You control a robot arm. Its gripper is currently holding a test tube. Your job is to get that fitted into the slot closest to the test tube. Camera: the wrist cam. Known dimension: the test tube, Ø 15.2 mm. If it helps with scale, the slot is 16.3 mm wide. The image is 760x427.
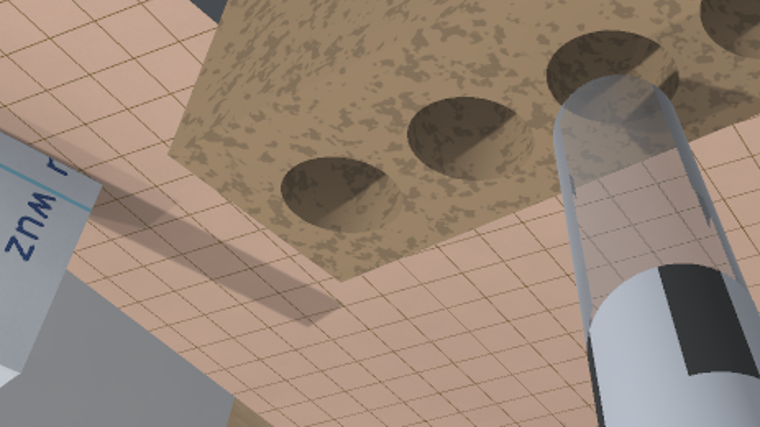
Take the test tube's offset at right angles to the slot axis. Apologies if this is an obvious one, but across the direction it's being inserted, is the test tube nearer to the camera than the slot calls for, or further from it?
further

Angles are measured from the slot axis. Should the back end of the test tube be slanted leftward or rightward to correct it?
It should be slanted leftward.

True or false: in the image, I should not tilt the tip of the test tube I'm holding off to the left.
True

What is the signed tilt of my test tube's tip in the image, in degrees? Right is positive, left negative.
-7°

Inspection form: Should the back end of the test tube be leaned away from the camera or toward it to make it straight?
The back end should be leaned 24° away from the camera.
